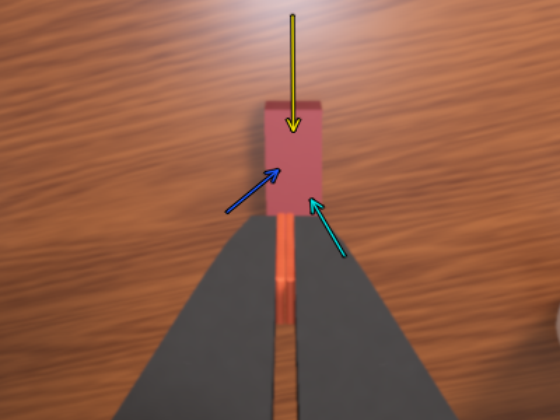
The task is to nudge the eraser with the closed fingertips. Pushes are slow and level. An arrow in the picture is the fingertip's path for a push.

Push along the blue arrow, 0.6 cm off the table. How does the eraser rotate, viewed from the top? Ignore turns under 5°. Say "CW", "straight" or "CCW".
straight
